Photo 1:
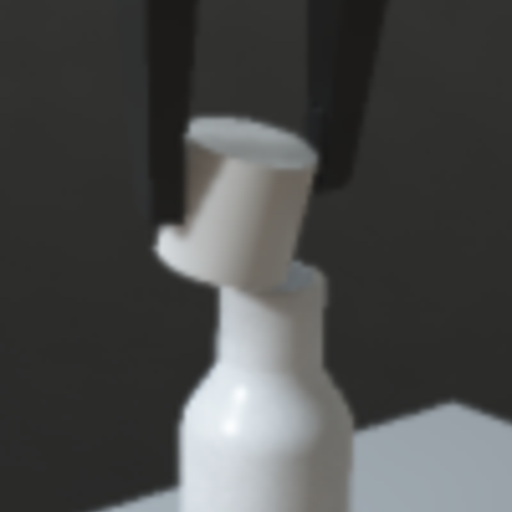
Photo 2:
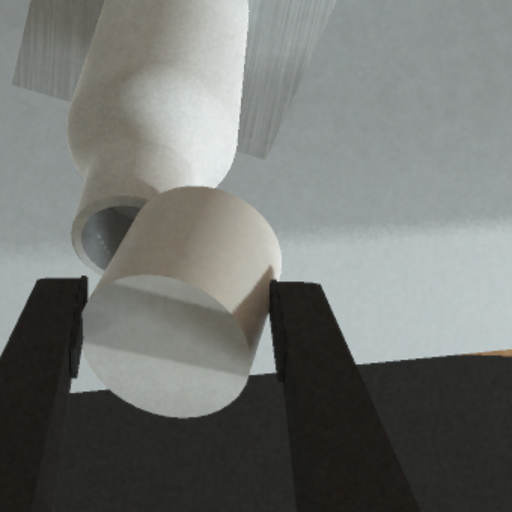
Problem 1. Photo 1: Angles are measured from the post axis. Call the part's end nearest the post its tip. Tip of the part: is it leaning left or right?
Left.
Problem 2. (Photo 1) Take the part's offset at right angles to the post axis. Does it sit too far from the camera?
No.
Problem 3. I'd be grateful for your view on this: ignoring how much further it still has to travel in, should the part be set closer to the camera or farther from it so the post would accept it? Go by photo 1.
farther
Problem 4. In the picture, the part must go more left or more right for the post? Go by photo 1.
More right
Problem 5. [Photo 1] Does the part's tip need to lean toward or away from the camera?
It needs to lean toward the camera.
